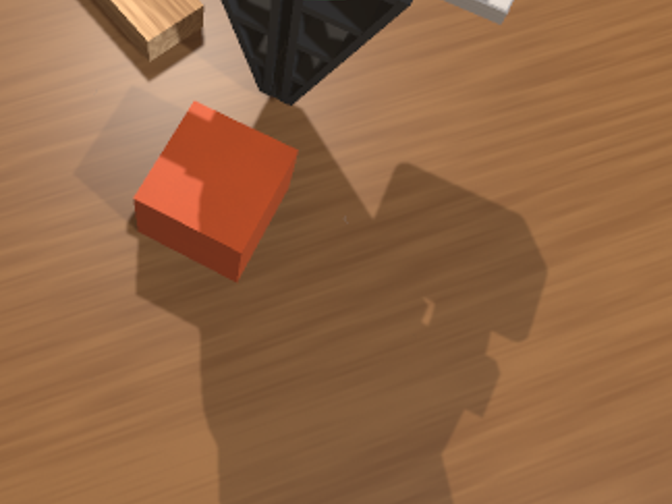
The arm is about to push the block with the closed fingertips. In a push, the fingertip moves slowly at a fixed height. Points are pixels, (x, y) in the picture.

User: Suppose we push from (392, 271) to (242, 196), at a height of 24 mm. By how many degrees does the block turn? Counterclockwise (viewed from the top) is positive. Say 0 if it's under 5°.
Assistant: 0
